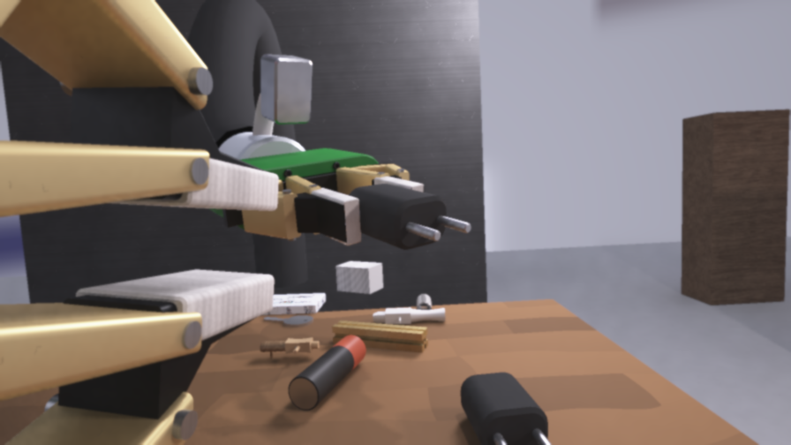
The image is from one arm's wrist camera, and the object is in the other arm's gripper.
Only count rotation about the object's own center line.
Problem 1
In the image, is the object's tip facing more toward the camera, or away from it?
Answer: toward
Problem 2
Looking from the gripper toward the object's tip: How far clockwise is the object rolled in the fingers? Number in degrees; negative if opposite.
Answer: -3
